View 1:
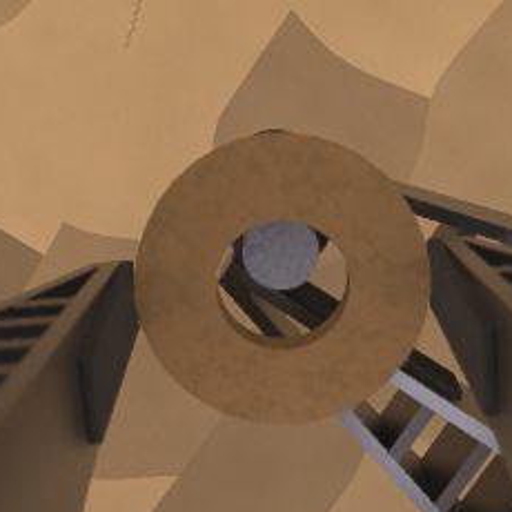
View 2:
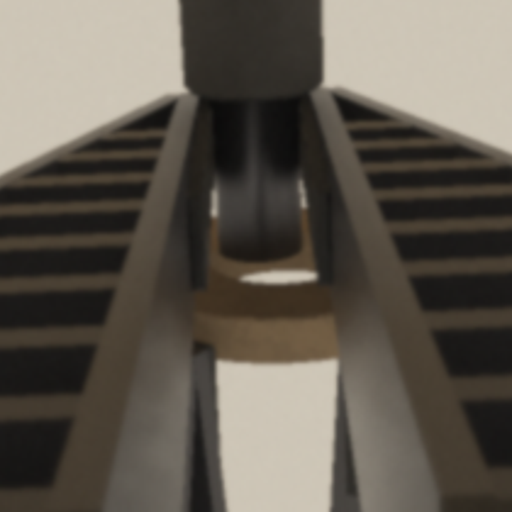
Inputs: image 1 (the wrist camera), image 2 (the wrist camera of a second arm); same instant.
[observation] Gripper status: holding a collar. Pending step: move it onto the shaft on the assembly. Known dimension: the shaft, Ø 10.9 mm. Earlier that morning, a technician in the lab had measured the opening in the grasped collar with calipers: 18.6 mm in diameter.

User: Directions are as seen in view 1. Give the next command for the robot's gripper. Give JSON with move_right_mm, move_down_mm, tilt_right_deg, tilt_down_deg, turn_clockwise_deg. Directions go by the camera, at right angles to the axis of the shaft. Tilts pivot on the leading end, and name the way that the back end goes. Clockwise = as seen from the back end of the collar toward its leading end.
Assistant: {"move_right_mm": -0.1, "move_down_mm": -3.3, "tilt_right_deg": 0, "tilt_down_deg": 0, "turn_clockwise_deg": 0}
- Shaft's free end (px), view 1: [281, 252]
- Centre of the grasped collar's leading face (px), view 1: [281, 275]
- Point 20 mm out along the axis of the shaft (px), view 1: [283, 290]
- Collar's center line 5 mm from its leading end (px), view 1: [282, 285]
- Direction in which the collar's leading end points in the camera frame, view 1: [-0.01, -0.27, 0.96]
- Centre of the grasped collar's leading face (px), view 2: [282, 256]
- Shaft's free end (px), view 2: [260, 248]
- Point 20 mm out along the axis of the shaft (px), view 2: [266, 392]
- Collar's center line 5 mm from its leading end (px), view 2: [283, 293]
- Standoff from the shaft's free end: 0.5 mm
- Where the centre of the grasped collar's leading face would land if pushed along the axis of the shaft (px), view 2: [282, 252]
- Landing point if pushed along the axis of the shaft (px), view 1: [281, 275]
